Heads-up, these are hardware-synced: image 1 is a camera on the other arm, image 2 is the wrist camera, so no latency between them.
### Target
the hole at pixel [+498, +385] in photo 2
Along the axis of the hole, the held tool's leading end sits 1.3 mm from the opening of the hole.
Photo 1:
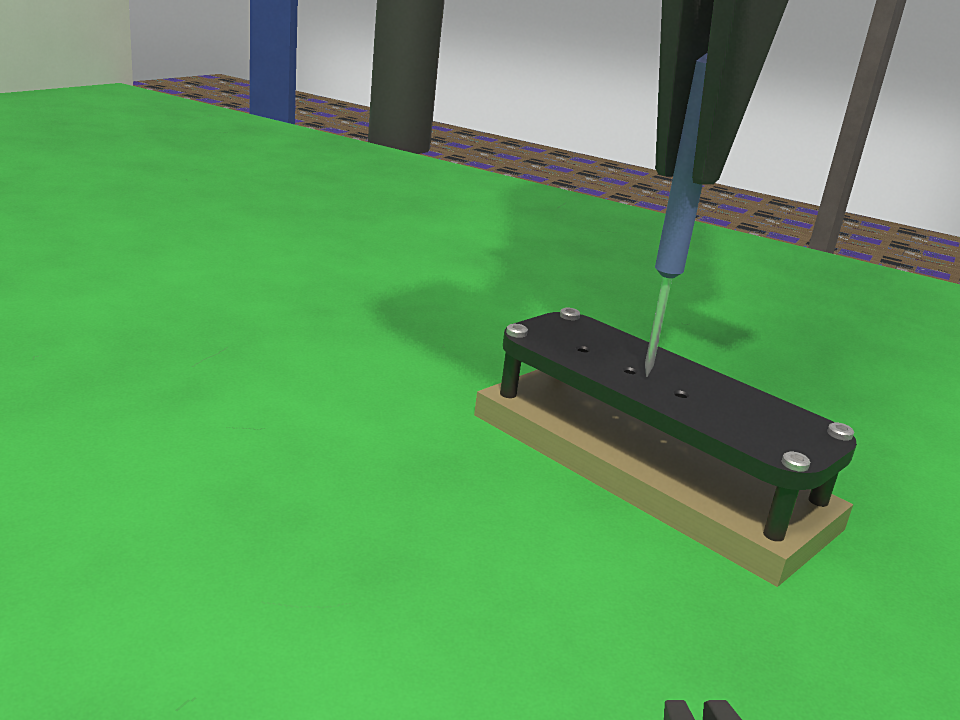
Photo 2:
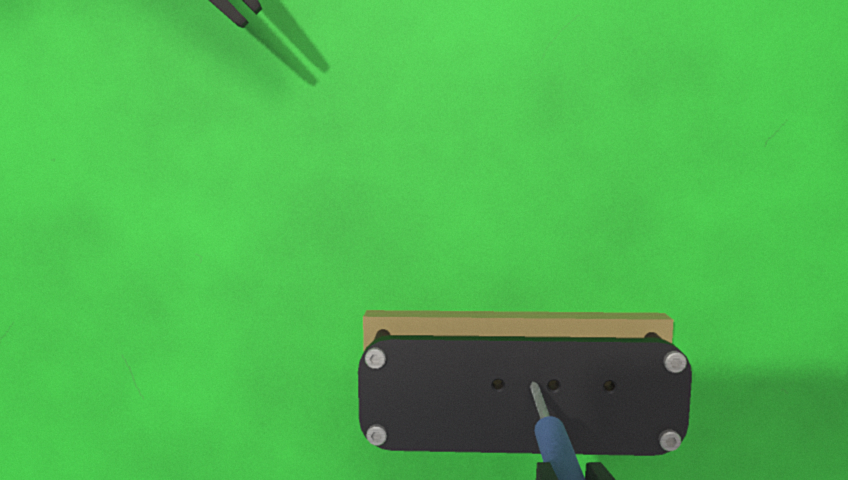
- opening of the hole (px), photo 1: [681, 394]
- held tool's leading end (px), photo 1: [646, 376]
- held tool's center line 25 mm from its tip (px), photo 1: [665, 288]
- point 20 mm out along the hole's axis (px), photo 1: [697, 323]
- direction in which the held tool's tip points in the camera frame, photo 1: [-0.11, 0.90, 0.42]
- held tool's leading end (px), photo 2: [532, 382]
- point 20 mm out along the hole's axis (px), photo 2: [504, 415]
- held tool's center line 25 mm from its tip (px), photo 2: [546, 420]
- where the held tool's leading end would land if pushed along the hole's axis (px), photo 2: [532, 380]
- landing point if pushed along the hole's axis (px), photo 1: [645, 381]
